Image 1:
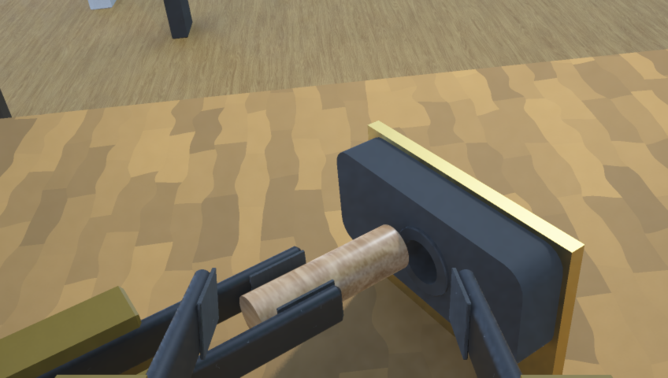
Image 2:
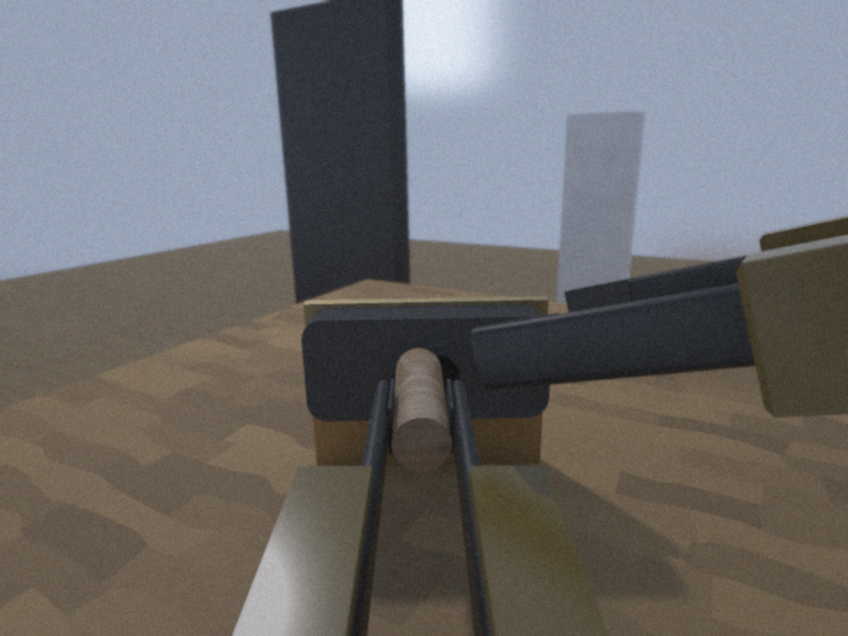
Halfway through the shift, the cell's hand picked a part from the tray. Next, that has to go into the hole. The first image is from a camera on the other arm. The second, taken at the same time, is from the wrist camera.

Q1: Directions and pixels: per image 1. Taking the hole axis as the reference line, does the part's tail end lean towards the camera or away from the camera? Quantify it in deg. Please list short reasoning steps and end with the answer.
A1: Tip at [393, 246]
50 mm back along its center line: [255, 318]
If it were straight, that would be at [254, 318]
The difference has a component of 1.0 px towards the camera
At about 0.87 px/mm, that's 1.0 / 0.87 = 1.1 mm
Its tail end leans asin(1.1 / 50) = 1° that way, so its tip points away from the camera
Answer: towards, 1°
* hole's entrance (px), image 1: [420, 262]
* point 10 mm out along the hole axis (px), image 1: [395, 275]
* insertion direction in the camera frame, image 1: [0.83, -0.38, 0.42]
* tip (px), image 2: [418, 369]
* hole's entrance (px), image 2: [437, 376]
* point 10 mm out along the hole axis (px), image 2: [438, 388]
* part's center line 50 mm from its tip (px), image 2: [421, 443]
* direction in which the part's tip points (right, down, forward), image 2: [-0.02, -0.27, 0.96]
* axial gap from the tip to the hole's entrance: 5.4 mm
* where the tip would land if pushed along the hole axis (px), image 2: [418, 363]
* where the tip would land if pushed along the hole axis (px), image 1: [406, 239]
